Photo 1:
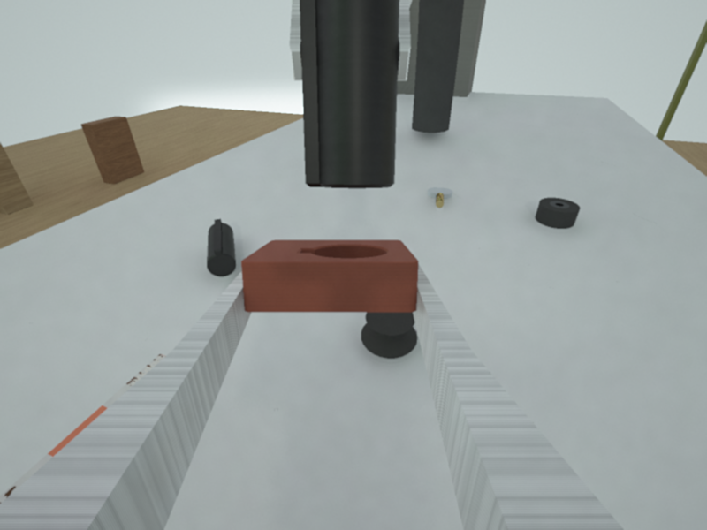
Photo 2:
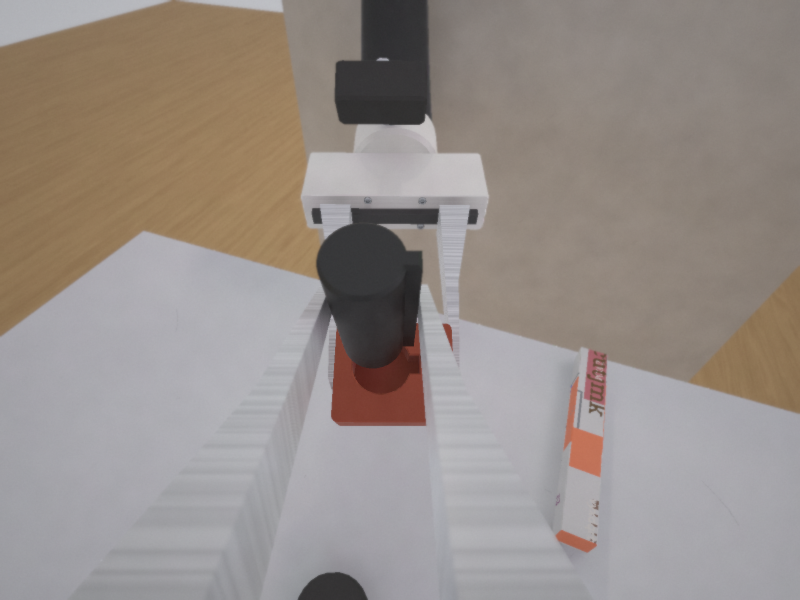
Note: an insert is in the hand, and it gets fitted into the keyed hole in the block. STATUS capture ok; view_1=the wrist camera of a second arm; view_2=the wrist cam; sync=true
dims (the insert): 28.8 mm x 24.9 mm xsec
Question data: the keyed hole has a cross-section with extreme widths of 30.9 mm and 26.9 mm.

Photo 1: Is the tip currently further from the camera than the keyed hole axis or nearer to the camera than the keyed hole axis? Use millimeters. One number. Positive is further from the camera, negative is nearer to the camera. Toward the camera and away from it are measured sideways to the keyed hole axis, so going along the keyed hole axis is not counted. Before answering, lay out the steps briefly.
Photo 1: tip at (356, 186), keyed hole at (349, 250)
Photo 2: tip at (373, 339), keyed hole at (381, 363)
Let g be the gap along the axis, d the offset away from photo 1's camera, and s the offset to the right in photo 1
s ≈ 2.6 mm
In photo 1 it looks 20.9 mm out along the axis: 0.98 g + 0.18 d = 20.9
In photo 2 it looks 10.1 mm out along the axis: 0.25 g - 0.96 d + 0.14 s = 10.1
Solving: g = 22.1 mm, d = -4.4 mm
Final answer: -4.4

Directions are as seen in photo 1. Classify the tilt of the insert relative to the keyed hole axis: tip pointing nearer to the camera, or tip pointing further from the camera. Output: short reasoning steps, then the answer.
If it were straight, the insert would be seen about 90° from end-on
It's seen about 88° from end-on
Its back end leans 90 - 88 = 2° nearer to the camera, so its tip points further from the camera
Final answer: Further

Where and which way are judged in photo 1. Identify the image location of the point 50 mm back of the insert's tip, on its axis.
(356, 13)

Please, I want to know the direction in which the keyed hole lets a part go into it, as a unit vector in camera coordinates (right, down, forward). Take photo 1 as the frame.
[0.00, 0.98, 0.22]

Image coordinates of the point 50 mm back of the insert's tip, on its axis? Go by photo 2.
(365, 284)

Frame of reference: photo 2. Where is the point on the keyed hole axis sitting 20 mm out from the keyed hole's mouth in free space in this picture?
(379, 351)

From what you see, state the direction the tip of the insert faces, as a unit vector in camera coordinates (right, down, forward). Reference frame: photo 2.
[-0.01, 0.43, 0.91]

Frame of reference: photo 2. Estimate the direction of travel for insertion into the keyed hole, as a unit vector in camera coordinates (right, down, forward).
[-0.01, 0.39, 0.92]

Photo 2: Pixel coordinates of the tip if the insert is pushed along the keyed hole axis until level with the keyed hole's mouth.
(376, 354)

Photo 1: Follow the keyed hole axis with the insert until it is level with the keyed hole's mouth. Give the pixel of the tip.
(356, 252)

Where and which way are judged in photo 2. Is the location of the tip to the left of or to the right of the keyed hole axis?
Left

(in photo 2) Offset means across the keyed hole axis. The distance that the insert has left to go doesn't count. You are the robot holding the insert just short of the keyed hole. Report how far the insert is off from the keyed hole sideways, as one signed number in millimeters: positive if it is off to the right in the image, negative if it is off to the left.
-2.6 mm
